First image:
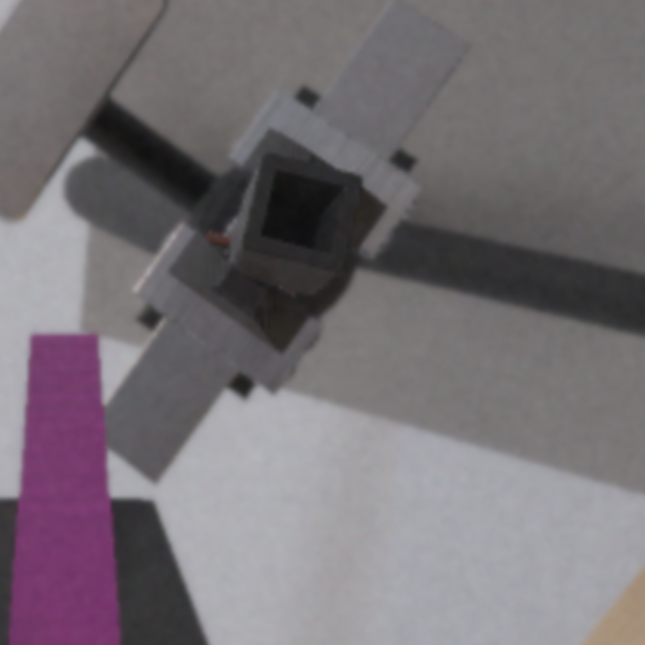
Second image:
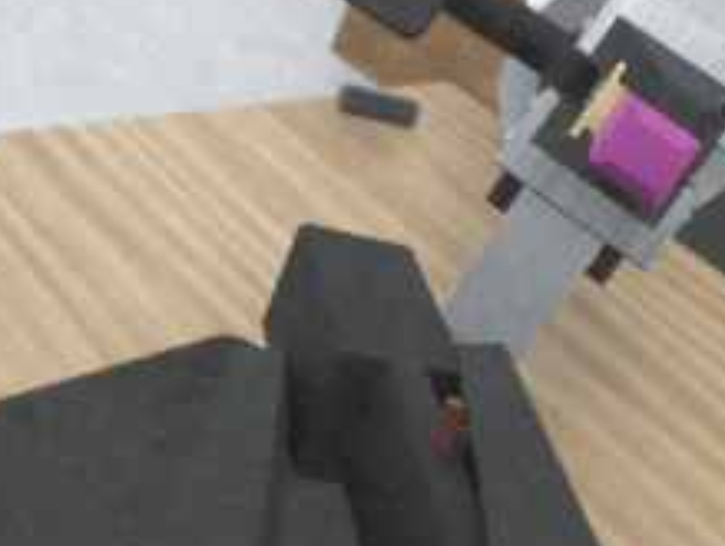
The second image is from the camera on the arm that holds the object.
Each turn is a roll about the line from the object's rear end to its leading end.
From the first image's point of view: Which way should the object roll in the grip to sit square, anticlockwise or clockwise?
clockwise
